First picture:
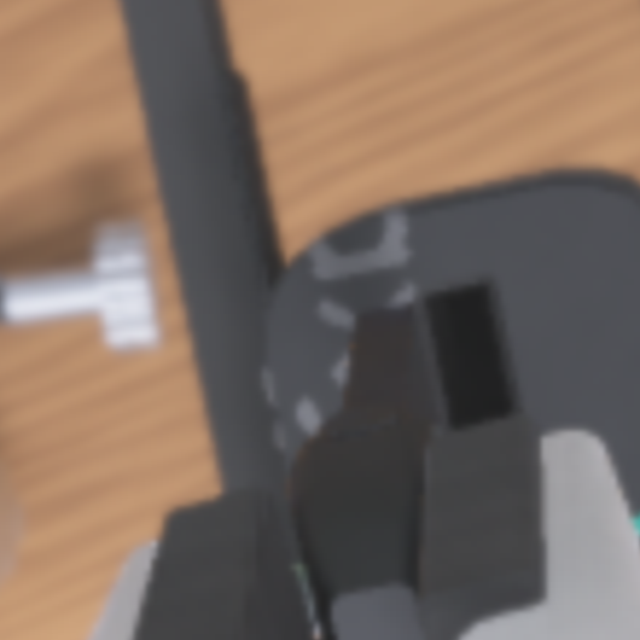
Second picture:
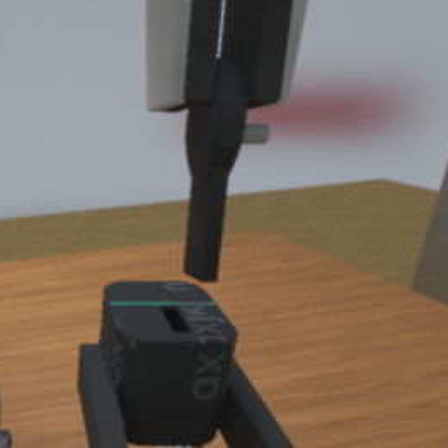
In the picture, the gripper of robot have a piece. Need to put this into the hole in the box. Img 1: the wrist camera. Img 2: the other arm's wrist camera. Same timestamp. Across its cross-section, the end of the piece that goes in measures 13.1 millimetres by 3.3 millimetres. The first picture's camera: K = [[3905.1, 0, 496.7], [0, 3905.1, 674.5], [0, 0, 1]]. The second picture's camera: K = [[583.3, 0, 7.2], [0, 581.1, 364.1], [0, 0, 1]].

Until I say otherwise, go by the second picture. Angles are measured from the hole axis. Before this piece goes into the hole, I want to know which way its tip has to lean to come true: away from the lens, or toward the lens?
Away from the lens

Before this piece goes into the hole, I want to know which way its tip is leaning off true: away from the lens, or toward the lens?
Toward the lens

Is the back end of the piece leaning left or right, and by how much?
Left, 4°

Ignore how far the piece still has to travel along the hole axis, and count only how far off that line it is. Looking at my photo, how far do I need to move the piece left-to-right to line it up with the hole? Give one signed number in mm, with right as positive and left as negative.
-3 mm

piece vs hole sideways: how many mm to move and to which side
3 mm, left

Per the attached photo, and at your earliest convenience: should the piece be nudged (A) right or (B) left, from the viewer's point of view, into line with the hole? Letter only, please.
B
